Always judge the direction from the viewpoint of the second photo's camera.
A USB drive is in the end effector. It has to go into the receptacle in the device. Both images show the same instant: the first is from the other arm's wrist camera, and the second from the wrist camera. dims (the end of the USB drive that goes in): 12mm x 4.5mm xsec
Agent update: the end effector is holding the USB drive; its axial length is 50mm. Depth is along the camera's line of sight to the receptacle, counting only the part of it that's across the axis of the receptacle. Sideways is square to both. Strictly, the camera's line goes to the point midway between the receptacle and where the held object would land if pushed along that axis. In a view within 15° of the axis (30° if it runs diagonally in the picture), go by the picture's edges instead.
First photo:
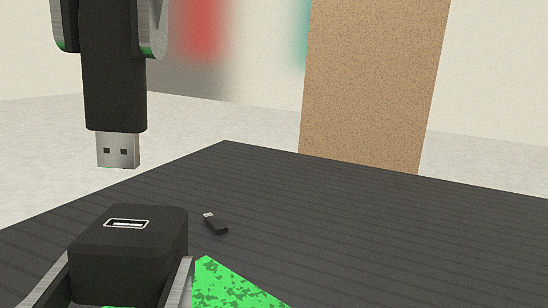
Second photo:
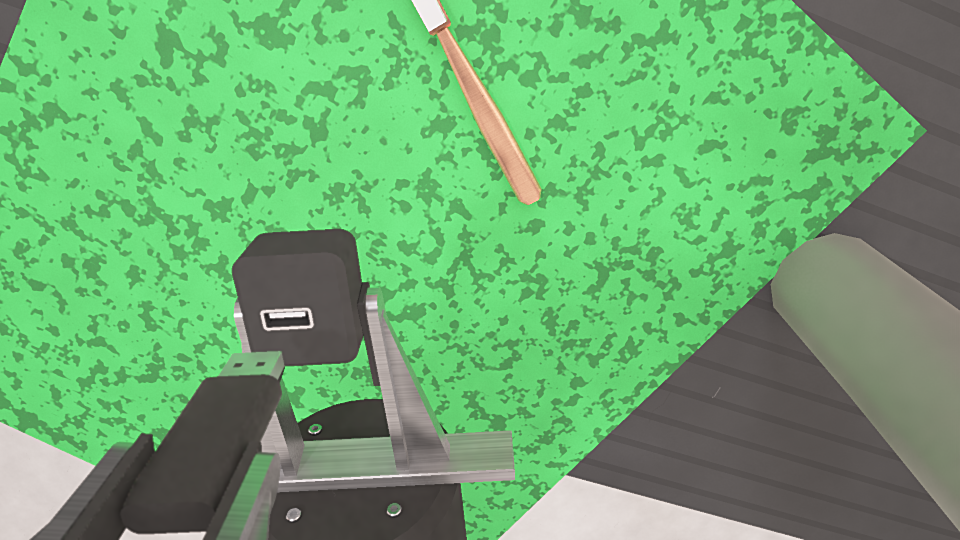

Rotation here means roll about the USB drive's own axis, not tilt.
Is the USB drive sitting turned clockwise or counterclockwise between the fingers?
counterclockwise
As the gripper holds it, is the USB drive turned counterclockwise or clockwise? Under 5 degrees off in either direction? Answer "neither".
counterclockwise
